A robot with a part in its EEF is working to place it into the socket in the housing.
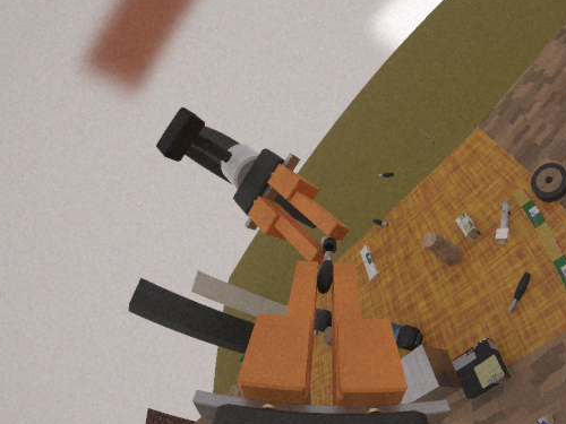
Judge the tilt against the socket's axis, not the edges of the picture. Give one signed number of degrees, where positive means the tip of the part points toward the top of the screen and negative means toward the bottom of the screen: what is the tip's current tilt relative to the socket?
13
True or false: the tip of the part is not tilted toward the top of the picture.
False
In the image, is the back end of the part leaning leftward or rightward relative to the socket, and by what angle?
Leftward, 5°
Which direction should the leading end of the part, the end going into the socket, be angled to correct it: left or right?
left
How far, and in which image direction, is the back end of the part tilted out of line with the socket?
5° to the left
